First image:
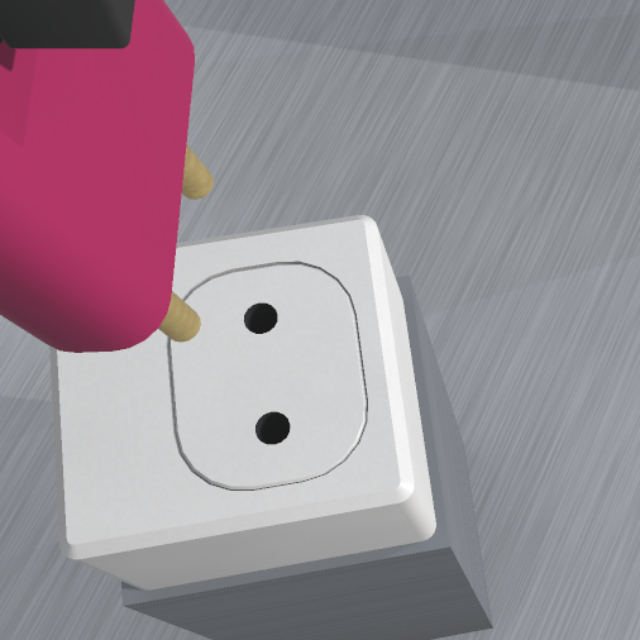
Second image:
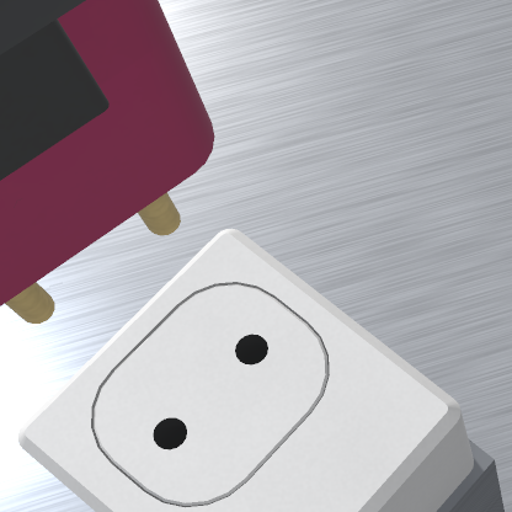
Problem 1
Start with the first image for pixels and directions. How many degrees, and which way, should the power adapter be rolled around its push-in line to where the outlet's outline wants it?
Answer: 10° counterclockwise.

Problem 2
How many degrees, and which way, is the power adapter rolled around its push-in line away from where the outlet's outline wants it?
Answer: 10° clockwise.

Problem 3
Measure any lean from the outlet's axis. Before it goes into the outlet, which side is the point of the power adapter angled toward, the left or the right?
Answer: It's angled toward the right.

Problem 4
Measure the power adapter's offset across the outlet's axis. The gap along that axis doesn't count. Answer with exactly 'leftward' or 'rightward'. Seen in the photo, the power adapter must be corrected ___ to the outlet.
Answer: leftward

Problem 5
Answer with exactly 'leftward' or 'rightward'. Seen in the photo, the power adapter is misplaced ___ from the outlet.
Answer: rightward

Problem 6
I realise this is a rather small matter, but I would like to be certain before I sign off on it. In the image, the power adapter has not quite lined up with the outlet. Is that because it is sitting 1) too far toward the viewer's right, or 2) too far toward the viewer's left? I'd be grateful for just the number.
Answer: 1
